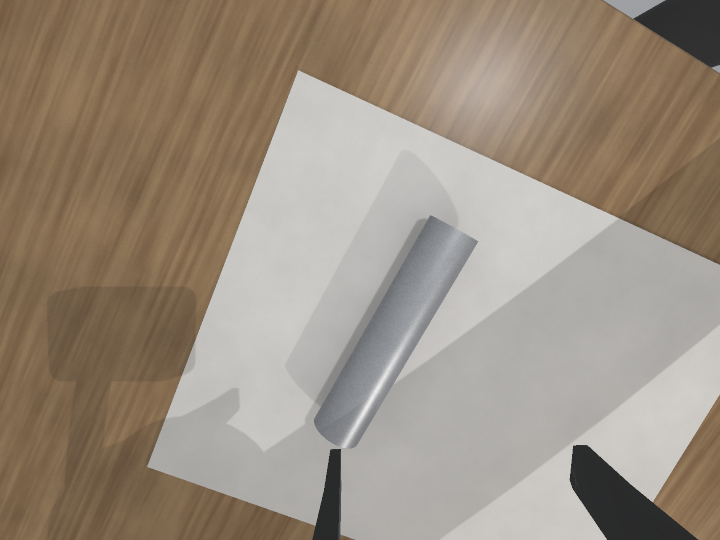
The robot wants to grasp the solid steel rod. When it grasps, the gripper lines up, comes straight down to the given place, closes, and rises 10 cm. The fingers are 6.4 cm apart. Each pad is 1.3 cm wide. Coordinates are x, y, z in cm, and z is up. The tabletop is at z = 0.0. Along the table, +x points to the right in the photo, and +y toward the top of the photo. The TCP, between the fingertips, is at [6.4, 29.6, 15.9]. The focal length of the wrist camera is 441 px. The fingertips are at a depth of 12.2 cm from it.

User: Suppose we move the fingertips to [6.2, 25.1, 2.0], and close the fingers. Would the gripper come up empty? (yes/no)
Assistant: yes

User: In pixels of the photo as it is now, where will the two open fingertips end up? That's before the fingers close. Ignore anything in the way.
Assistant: [340, 388] and [445, 387]

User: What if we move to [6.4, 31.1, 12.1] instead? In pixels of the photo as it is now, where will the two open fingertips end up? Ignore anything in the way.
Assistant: [342, 360] and [522, 358]

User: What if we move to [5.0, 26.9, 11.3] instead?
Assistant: [305, 456] and [469, 453]

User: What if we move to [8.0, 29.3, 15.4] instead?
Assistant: [394, 465] and [613, 461]

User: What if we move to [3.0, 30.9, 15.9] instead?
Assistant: [212, 424] and [451, 420]
